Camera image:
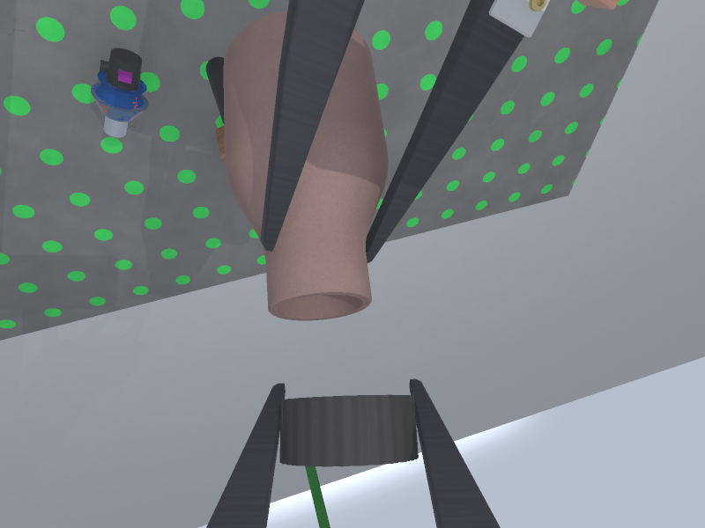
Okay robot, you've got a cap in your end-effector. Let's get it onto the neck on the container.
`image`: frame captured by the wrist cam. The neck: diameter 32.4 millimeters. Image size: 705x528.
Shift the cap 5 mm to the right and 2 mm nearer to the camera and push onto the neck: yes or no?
No. That move goes the wrong way. Swing the cap's rear end 4° to the right and 3° nearer to the camera, pivoting on its leading end. Shift the cap 5 mm to the left and 2 mm nearer to the camera. Then slide it straight on.
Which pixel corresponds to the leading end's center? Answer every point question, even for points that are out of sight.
[347, 398]
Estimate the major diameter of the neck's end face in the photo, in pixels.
100
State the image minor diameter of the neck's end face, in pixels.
27
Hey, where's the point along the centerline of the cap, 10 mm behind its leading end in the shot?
[348, 434]
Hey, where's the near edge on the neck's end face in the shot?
[318, 293]
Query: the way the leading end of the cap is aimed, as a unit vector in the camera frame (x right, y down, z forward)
[-0.03, -0.95, 0.32]
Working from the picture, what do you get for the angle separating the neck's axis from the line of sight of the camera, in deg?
74
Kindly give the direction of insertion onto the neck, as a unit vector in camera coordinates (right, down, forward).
[-0.11, -0.93, 0.35]
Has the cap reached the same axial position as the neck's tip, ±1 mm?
No
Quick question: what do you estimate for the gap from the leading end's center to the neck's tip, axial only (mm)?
28
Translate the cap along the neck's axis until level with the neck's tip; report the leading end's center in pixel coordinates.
[338, 307]
